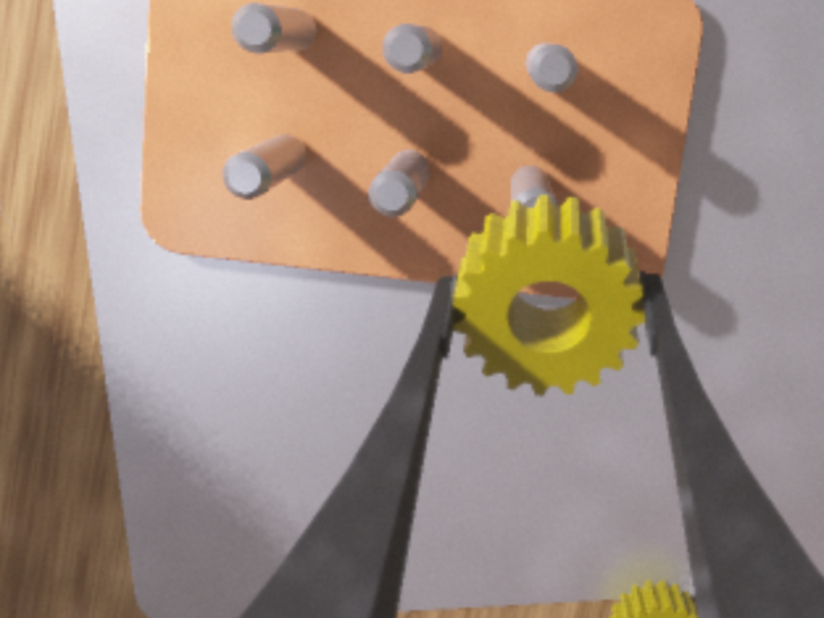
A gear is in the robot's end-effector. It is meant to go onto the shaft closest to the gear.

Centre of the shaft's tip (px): x=535, y=212
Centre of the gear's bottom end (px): x=549, y=275
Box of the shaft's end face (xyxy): [519, 197, 550, 227]
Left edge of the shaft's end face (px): x=519, y=212
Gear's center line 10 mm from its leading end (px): x=549, y=304
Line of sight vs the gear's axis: 28°
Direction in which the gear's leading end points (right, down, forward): [0.00, -0.44, 0.90]
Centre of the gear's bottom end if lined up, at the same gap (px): x=547, y=281
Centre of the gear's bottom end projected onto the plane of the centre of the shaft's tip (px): x=536, y=208
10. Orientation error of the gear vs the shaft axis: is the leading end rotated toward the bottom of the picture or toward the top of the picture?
Up
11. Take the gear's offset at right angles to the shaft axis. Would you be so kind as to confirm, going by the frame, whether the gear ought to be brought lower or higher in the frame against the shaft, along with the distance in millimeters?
Lower, 1.1 mm
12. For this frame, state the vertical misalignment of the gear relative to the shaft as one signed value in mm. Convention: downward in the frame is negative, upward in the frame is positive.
+1.1 mm
